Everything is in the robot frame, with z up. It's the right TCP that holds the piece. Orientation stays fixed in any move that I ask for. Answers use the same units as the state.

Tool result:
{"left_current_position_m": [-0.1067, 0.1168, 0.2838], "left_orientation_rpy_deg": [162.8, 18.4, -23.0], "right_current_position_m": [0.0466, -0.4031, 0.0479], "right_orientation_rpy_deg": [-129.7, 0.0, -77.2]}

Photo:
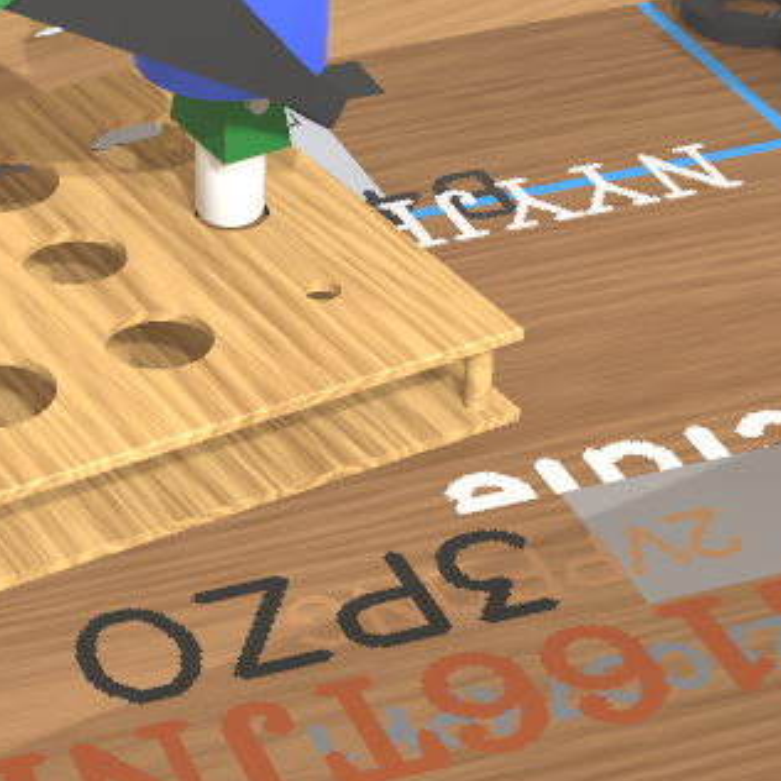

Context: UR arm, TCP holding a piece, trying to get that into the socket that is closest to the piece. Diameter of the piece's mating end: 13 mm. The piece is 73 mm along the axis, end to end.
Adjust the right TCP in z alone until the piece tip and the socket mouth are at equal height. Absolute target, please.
[0.0466, -0.4031, 0.0476]
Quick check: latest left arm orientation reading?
[162.8, 18.4, -23.0]
